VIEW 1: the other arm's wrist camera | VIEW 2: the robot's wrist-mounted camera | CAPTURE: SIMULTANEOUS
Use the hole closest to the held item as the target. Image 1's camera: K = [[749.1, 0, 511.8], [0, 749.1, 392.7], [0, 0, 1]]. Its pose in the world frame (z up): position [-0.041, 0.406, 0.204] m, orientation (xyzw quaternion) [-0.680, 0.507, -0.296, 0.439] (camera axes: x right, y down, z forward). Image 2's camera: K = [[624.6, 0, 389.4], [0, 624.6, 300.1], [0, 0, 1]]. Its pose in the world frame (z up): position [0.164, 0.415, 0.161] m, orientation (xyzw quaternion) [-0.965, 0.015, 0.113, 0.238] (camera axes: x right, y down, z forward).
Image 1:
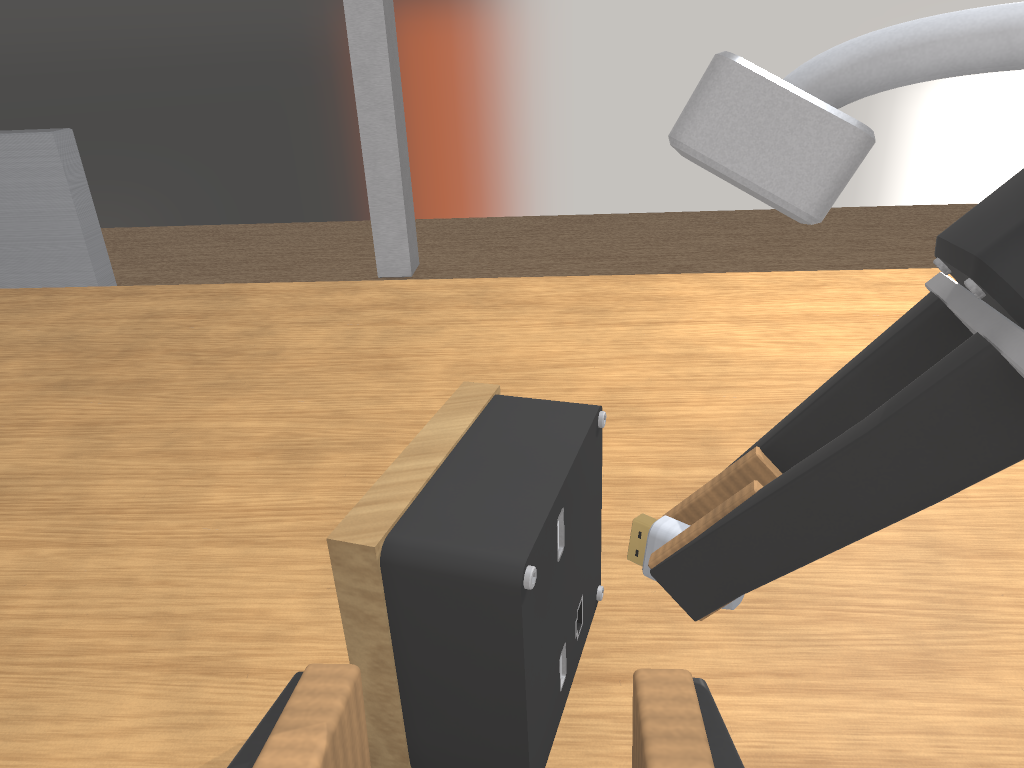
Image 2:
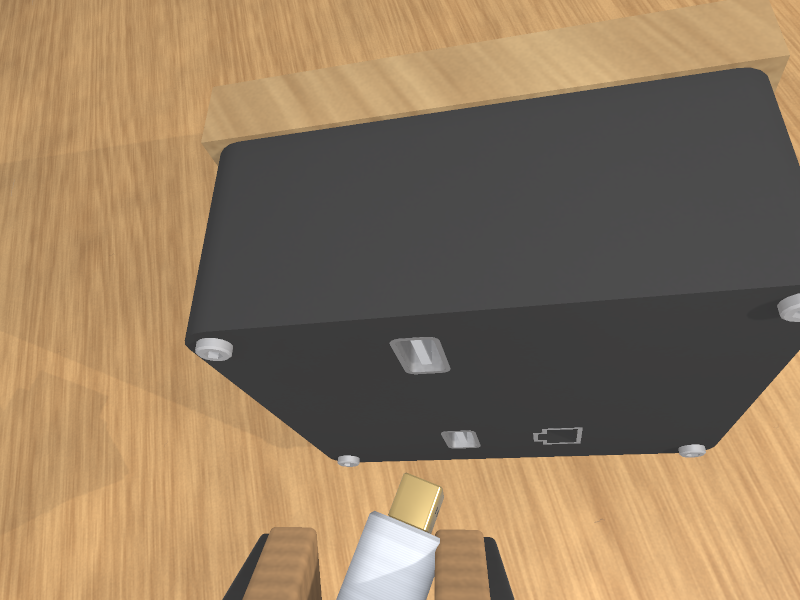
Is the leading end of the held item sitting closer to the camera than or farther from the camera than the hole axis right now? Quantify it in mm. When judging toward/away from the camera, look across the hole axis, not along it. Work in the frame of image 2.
3 mm closer
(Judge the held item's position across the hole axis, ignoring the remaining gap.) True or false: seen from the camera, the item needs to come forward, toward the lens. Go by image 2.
False
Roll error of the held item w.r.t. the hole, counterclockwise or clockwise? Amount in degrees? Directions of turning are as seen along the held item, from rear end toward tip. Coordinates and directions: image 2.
9° clockwise
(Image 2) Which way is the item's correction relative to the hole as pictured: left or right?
Left
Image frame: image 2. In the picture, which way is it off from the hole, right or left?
right
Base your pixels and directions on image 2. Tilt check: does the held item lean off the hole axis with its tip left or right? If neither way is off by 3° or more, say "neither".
Right
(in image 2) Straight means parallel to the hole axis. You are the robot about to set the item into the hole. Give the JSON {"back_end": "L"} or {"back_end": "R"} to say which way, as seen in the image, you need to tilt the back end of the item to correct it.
{"back_end": "R"}
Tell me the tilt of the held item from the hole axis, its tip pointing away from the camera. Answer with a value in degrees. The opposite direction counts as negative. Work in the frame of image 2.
-6
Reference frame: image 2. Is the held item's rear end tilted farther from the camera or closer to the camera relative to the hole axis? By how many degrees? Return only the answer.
6° farther
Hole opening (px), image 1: (560,534)
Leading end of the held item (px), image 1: (634,536)
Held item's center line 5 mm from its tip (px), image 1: (648,542)
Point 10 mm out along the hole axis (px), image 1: (591,539)
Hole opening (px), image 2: (421,356)
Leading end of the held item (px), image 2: (425,484)
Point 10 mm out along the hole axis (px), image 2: (421,410)
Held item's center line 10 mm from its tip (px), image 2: (402,547)
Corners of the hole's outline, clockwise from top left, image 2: (393,341), (433,338), (446,370), (411,372)
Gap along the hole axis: 23 mm
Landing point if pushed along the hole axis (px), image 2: (425,349)
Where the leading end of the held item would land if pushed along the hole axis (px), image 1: (561,524)
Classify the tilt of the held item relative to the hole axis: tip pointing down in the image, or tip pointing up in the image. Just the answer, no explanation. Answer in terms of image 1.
Up
